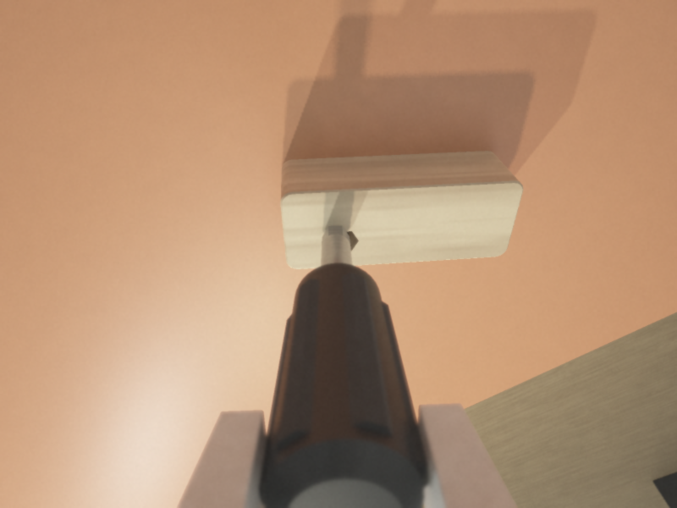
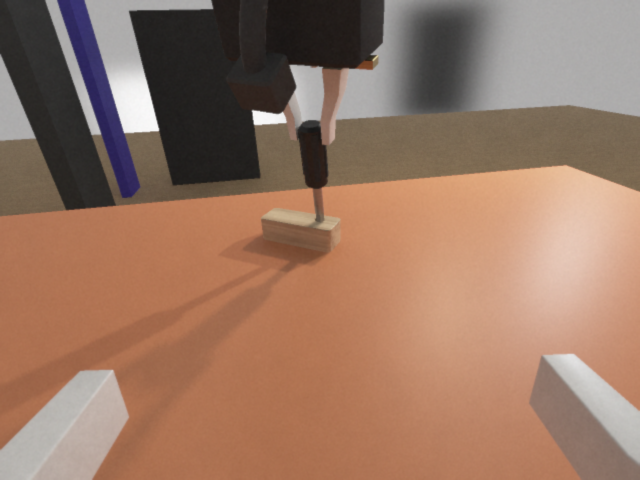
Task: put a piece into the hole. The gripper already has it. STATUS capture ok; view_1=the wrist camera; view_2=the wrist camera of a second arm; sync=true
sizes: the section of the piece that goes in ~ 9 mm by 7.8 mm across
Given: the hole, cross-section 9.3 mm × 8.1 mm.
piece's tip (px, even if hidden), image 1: [335, 236]
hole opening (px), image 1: [345, 241]
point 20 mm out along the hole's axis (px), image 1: [351, 279]
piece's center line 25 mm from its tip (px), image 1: [336, 267]
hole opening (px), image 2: [318, 219]
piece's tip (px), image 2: [320, 220]
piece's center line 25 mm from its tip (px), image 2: [318, 199]
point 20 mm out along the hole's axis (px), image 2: [318, 200]
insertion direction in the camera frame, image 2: [0.03, 0.88, 0.48]
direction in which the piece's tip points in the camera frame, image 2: [0.07, 0.73, 0.68]
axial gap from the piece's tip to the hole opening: 1.1 mm
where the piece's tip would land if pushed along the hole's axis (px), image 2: [320, 221]
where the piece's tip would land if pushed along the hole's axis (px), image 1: [335, 234]
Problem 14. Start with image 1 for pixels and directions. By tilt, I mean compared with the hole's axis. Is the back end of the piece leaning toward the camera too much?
Yes
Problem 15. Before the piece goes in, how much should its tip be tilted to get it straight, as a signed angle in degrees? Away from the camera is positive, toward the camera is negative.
-14°
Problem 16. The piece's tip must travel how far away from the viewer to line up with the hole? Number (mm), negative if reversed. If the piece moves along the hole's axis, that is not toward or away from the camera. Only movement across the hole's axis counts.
3.5
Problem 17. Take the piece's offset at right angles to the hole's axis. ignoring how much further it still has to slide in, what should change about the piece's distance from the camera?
make it farther
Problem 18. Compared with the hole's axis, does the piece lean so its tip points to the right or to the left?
right
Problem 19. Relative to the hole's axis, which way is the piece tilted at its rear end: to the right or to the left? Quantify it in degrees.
2° left
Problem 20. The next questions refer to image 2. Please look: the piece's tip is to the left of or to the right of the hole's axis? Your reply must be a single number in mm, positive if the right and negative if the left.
1.5
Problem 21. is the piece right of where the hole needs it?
yes
